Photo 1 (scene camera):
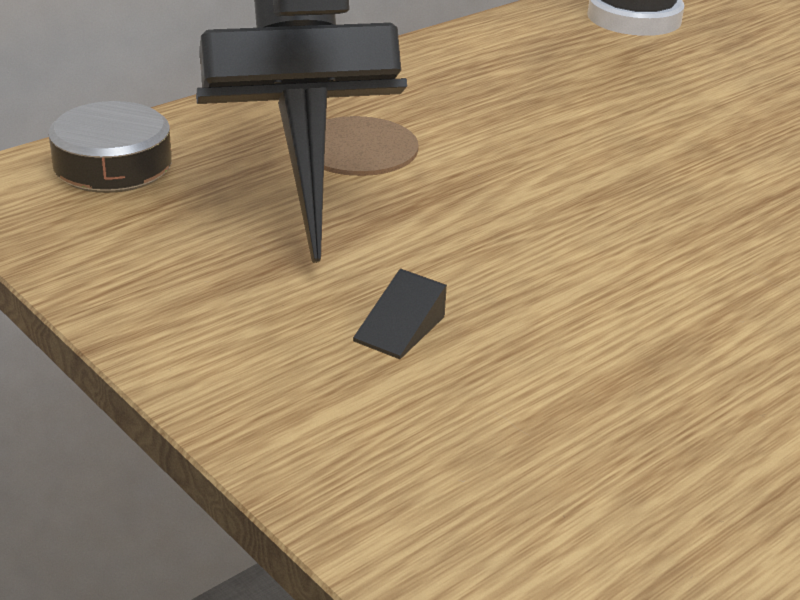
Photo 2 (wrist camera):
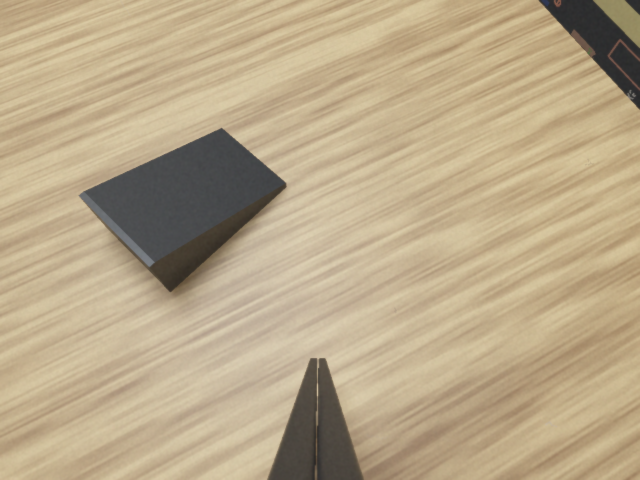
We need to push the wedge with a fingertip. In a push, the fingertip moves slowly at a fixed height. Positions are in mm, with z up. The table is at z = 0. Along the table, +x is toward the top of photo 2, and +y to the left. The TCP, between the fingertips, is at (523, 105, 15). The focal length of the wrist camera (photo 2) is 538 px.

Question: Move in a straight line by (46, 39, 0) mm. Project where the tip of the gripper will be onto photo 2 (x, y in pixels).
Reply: (191, 227)

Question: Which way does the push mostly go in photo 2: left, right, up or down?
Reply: up

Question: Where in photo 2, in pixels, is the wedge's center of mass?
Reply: (177, 209)

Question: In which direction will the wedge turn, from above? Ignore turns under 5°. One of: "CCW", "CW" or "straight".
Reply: straight
